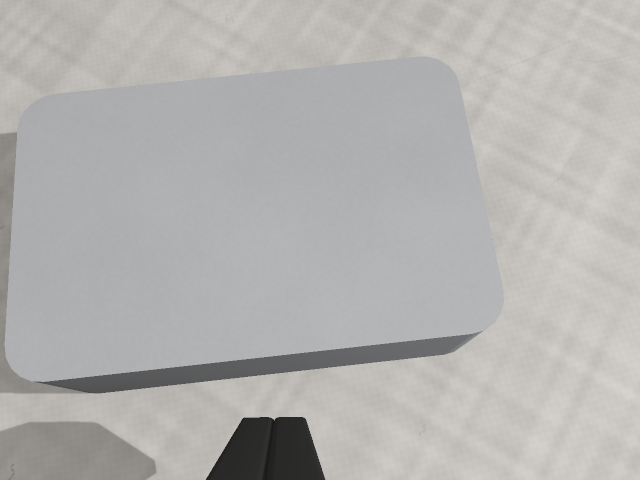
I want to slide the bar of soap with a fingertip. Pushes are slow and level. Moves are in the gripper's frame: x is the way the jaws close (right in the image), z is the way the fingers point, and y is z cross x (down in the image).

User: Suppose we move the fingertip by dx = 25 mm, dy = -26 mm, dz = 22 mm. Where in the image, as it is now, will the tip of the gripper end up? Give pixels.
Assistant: (401, 260)

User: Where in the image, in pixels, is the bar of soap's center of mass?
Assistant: (255, 228)

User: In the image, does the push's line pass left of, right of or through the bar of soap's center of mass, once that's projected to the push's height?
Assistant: Right of it

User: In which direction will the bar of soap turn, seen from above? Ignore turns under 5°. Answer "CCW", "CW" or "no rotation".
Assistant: CCW

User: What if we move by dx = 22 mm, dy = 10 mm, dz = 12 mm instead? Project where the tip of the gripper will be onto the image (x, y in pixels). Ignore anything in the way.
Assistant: (388, 439)
